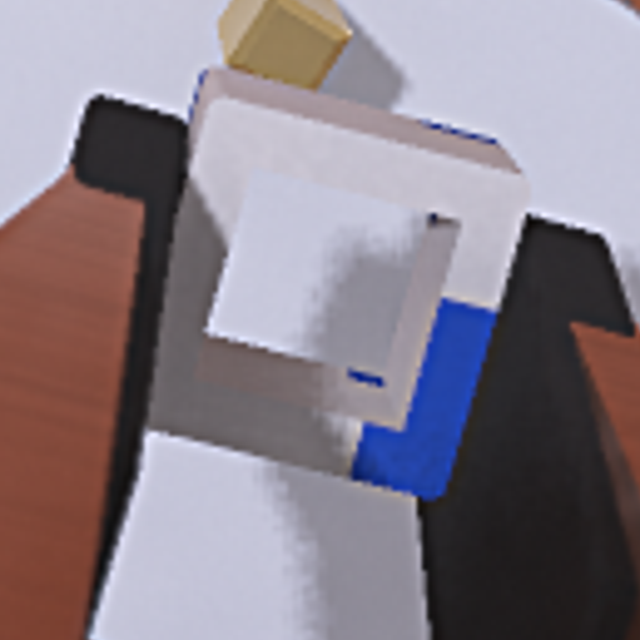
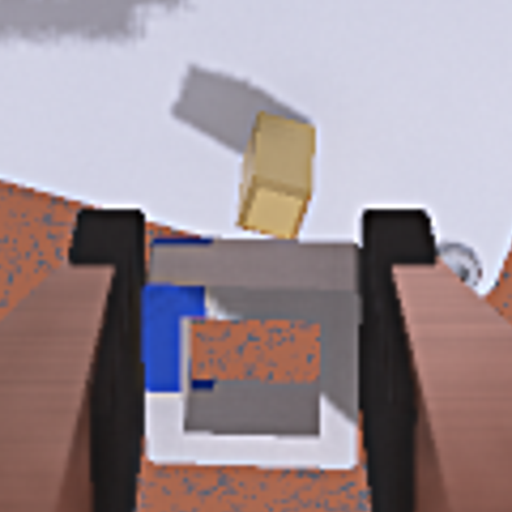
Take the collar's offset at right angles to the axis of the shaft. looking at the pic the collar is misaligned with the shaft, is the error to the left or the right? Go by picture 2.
to the left
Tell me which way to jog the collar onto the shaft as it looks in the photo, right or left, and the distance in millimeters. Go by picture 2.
Right, 1.0 millimeters
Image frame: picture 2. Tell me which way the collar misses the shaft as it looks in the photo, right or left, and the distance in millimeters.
Left, 1.0 millimeters
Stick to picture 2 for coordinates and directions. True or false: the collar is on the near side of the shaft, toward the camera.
True
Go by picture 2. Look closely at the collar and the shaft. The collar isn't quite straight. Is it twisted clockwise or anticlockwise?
anticlockwise
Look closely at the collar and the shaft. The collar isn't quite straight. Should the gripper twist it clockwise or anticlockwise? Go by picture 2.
clockwise
